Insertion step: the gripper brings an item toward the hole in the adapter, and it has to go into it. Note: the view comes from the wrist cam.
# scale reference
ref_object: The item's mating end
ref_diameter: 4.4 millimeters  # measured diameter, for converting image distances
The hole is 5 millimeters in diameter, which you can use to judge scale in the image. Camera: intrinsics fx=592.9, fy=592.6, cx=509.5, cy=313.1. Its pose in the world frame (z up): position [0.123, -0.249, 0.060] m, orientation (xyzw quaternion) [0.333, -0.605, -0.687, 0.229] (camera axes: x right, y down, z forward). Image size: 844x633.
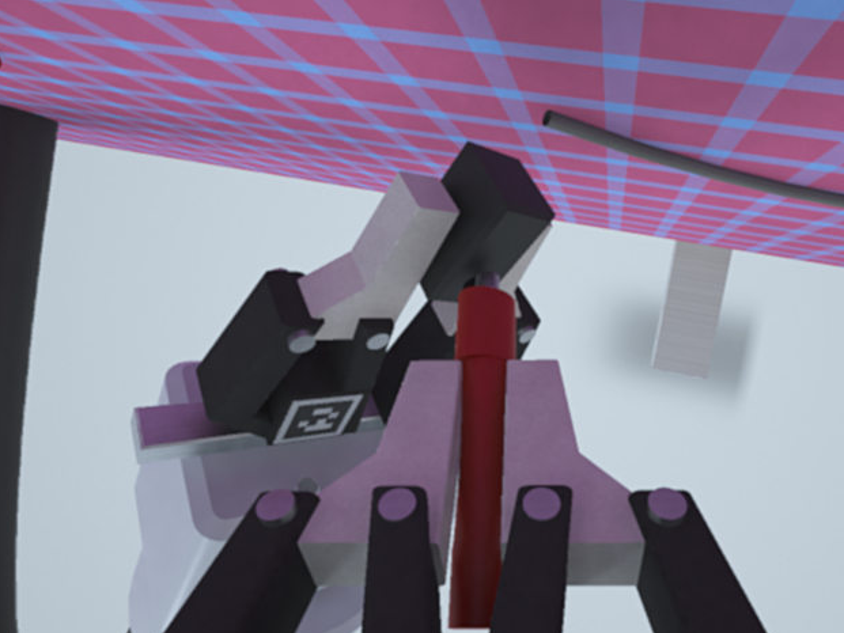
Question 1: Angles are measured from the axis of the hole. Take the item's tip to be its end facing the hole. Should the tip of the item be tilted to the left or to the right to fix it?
The tip should be tilted to the left.

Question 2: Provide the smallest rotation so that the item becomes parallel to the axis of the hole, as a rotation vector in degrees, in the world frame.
[19, -11, -13]

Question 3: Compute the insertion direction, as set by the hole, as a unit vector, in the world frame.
[0.00, 0.76, -0.66]

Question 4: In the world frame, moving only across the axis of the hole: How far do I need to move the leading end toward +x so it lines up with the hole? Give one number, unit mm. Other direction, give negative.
-0.5

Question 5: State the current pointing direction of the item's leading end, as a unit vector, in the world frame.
[-0.29, 0.47, -0.83]

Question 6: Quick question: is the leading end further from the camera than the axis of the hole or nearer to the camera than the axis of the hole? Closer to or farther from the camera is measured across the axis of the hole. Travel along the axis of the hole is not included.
Nearer

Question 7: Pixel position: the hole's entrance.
[475, 285]

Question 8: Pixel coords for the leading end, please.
[487, 277]

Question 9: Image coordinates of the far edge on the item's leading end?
[490, 283]

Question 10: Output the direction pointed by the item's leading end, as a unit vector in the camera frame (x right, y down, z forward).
[0.00, -0.87, 0.49]

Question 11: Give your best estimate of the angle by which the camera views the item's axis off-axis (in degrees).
57

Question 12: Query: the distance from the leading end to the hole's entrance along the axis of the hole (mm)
1.5

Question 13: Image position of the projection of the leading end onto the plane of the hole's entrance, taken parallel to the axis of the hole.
[484, 271]

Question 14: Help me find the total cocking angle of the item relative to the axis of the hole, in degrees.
25
